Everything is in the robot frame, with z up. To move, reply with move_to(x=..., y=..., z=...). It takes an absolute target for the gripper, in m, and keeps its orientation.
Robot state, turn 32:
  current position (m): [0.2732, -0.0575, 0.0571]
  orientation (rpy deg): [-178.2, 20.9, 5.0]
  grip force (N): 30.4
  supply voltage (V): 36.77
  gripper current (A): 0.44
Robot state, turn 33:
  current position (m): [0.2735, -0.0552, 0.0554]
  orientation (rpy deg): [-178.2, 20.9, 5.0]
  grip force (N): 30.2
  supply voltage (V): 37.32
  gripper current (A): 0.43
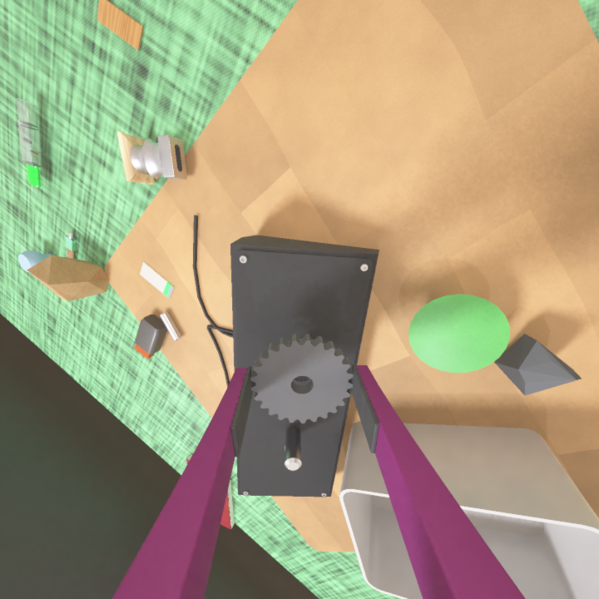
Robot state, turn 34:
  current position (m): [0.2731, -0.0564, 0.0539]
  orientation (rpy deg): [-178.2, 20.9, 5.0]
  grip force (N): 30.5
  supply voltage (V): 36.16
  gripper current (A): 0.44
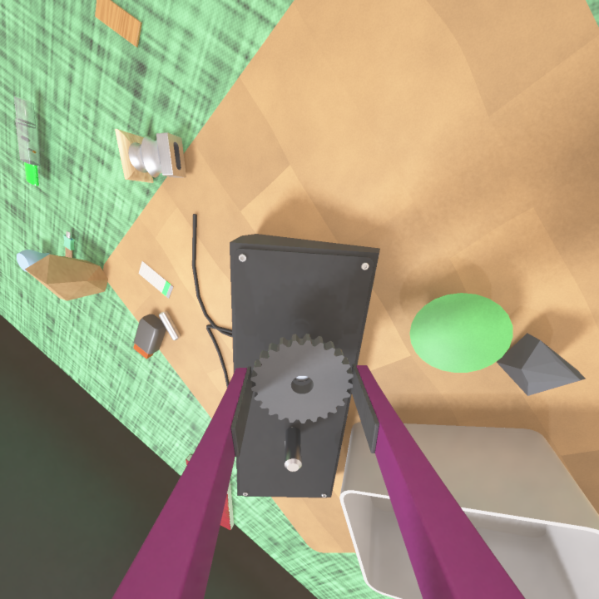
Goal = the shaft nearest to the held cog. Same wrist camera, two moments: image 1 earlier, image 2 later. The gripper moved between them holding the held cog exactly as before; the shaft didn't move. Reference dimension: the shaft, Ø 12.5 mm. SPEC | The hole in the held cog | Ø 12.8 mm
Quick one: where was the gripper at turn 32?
[0.2732, -0.0575, 0.0571]
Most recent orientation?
[-178.2, 20.9, 5.0]
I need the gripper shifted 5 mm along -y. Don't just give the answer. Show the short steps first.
Now at [0.2731, -0.0564, 0.0539]
Move by [0.0000, -0.0050, 0.0000]
x: 0.2731 + 0.0000 = 0.2731
y: -0.0564 - 0.0050 = -0.0614
z: 0.0539 + 0.0000 = 0.0539
Answer: move_to(x=0.2731, y=-0.0614, z=0.0539)
